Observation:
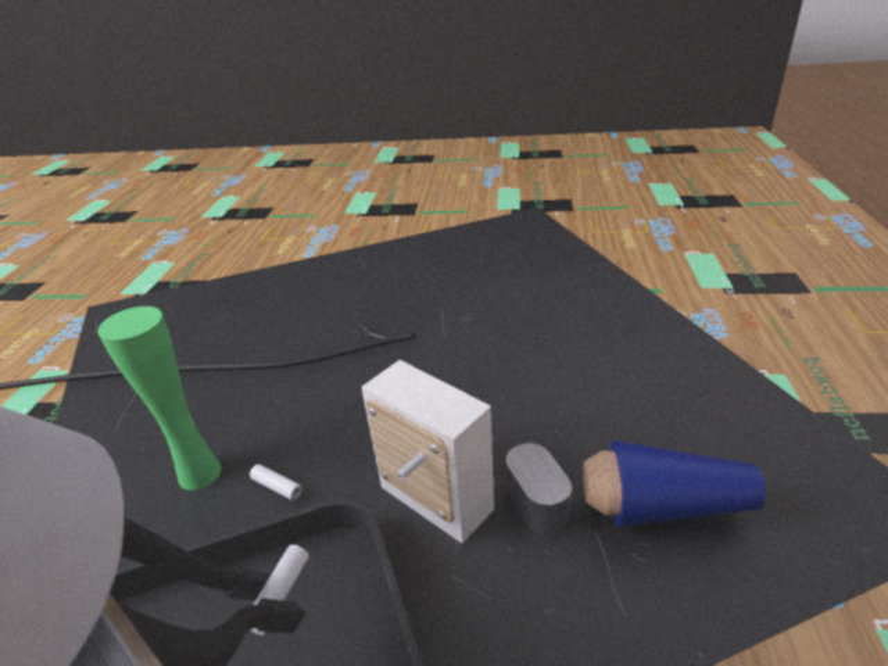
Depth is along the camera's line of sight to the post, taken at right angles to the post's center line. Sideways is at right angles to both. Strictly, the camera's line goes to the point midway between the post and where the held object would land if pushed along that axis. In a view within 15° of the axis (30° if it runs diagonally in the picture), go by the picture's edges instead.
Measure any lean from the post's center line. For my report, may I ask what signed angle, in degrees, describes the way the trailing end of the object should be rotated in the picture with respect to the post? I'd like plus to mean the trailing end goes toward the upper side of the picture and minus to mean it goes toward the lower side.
+18.4°
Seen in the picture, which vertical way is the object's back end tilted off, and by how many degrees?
Down, 18.4°
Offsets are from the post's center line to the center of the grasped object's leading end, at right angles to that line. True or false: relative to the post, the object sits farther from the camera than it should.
True
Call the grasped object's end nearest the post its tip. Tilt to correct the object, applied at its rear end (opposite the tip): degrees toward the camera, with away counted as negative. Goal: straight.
-11.9°
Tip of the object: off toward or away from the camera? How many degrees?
Away, 11.9°
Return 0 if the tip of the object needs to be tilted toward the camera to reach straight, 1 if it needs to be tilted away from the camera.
0
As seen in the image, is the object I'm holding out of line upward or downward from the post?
upward
